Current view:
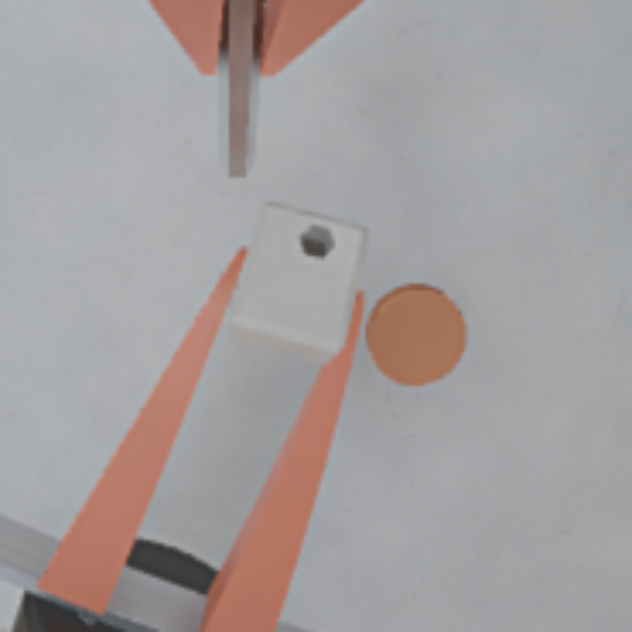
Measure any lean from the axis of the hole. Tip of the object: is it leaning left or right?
Right.
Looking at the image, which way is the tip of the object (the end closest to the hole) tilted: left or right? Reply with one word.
right
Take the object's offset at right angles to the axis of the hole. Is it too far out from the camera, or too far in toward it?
Too far out from the camera, 12.6 mm.
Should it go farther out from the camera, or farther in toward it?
Farther in toward the camera, 12.6 mm.
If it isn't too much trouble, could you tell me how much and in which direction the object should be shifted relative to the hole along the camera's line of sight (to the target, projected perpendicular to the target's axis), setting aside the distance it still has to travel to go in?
12.6 mm toward the camera
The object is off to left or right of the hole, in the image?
Left
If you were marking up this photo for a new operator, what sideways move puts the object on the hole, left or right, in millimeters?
Right, 21.9 mm
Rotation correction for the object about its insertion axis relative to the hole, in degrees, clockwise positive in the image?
+15
